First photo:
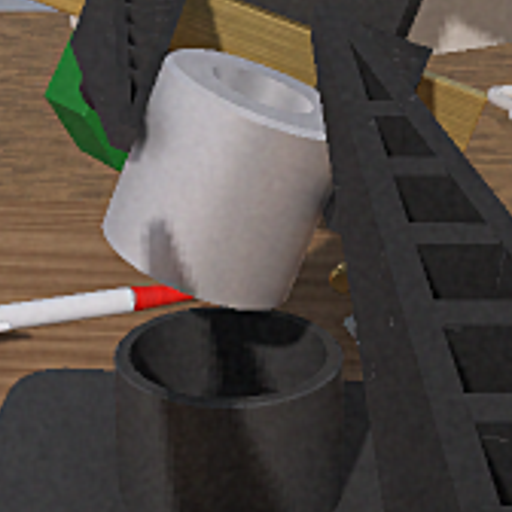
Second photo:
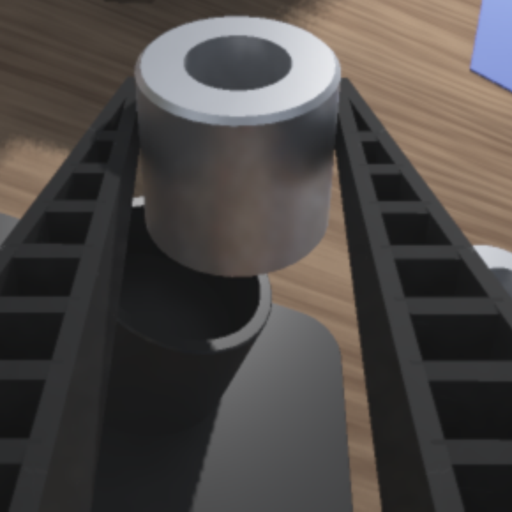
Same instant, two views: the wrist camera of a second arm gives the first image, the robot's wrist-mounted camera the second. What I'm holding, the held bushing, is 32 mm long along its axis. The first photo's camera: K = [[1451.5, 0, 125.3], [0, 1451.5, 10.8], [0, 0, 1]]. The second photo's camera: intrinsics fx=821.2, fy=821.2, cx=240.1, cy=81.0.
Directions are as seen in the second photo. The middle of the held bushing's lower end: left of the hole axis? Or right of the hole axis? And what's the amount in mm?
Right, 5 mm
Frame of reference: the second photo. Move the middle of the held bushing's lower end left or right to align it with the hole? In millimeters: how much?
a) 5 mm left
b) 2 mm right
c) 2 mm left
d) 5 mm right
a
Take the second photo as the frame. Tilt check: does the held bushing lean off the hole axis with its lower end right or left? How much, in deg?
Right, 21°
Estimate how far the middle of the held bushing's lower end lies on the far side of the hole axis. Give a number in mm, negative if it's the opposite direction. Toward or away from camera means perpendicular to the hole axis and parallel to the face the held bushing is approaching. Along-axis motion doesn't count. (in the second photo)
2
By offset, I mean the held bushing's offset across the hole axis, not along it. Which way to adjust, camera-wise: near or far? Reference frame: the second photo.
Near.
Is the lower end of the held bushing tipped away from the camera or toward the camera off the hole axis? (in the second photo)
Away
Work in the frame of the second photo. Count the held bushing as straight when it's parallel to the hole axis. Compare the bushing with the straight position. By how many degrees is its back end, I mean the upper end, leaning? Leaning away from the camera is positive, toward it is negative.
-7°
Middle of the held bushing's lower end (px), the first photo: [195, 256]
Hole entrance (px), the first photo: [227, 351]
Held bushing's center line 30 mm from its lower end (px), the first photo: [259, 97]
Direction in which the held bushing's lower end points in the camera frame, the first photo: [-0.34, 0.91, 0.23]
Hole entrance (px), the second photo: [179, 267]
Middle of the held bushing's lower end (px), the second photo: [237, 209]
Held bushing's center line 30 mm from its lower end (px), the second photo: [237, 69]
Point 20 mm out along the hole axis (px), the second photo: [217, 191]
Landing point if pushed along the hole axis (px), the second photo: [203, 273]
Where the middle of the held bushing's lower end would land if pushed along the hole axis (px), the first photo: [198, 351]
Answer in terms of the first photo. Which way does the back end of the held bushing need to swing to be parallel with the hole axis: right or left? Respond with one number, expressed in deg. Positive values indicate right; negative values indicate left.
-22
